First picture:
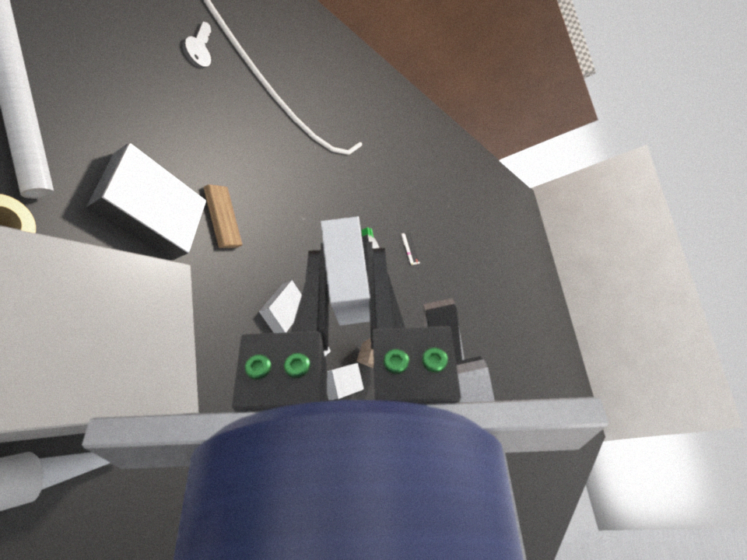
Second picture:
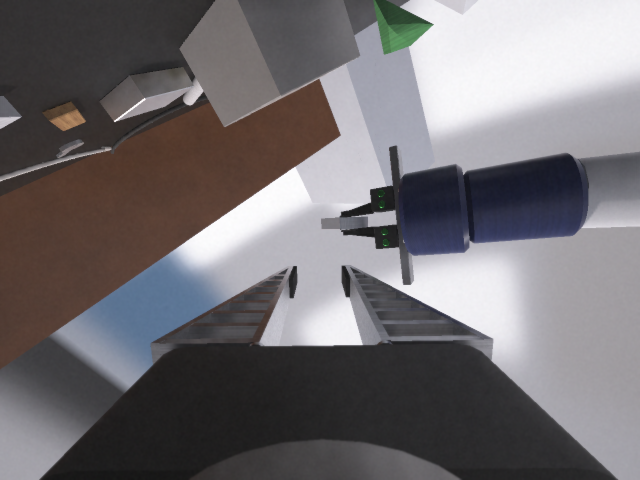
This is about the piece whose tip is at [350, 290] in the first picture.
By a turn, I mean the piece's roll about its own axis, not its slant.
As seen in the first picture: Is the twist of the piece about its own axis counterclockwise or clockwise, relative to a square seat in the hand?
Counterclockwise
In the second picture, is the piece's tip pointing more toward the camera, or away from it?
Toward
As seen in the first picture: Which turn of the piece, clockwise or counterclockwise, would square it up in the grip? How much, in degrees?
5° clockwise
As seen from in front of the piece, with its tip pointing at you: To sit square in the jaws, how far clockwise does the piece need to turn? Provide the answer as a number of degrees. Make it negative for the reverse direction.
-5
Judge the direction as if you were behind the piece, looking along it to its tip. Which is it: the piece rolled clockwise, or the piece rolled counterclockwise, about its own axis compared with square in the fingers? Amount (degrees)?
5° counterclockwise
